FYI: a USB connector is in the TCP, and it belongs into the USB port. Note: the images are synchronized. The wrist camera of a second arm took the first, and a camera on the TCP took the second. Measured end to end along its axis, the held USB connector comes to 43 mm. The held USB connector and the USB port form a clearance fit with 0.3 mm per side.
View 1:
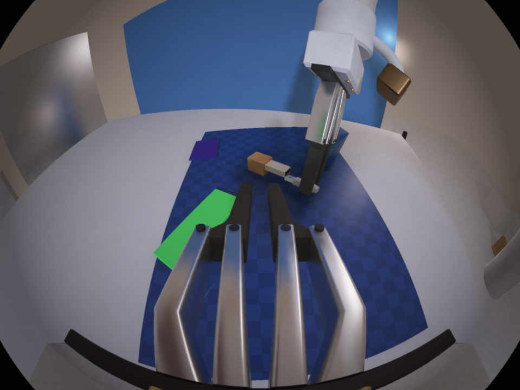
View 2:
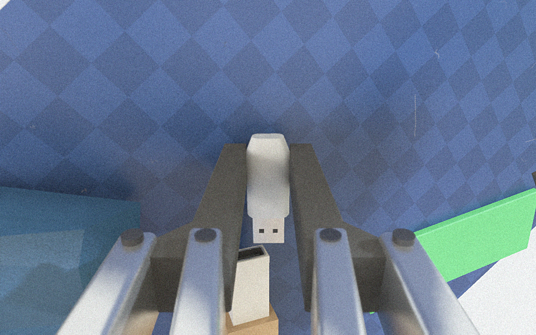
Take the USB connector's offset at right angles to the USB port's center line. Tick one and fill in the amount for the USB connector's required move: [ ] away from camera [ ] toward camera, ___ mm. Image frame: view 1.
Away from camera, 6.6 mm
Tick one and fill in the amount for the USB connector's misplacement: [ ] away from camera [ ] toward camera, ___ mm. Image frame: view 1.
Toward camera, 6.6 mm
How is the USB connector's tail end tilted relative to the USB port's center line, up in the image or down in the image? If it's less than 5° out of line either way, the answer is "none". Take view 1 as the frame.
none
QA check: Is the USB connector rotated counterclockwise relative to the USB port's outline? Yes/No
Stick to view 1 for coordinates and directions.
No
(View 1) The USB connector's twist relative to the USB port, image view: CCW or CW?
CW
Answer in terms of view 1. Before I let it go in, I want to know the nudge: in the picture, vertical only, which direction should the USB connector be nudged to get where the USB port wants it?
Up
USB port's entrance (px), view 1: (287, 172)
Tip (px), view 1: (286, 177)
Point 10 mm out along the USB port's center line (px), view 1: (294, 174)
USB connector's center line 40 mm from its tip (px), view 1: (315, 189)
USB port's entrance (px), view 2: (247, 254)
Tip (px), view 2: (268, 240)
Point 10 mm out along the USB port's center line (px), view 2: (246, 232)
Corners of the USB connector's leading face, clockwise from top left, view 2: (253, 237), (283, 236), (284, 243), (253, 243)
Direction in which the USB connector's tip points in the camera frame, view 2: [0.01, 0.92, 0.39]
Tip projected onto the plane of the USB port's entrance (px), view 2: (268, 248)
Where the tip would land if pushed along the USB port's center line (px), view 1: (283, 176)
